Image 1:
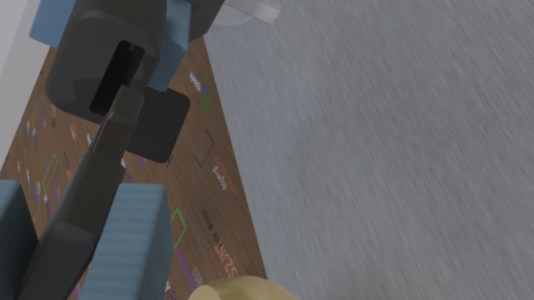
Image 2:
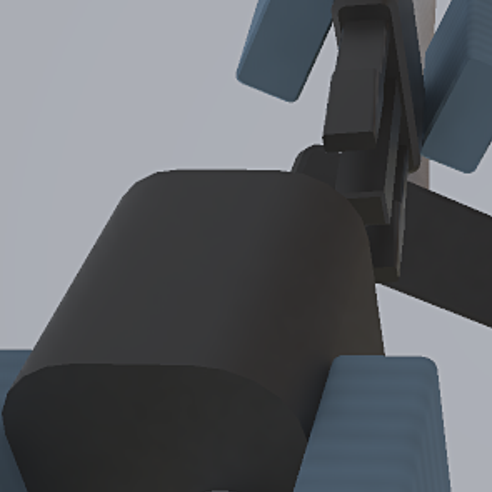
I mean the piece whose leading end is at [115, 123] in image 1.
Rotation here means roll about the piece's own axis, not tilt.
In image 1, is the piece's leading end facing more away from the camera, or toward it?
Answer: away

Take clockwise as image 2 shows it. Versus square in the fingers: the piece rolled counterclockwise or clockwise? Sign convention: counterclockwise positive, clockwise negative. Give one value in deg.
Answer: +31

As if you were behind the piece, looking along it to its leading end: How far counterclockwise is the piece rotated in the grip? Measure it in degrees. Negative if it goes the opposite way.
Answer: -31

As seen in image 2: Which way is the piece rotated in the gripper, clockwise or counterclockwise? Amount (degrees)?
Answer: counterclockwise, 31°
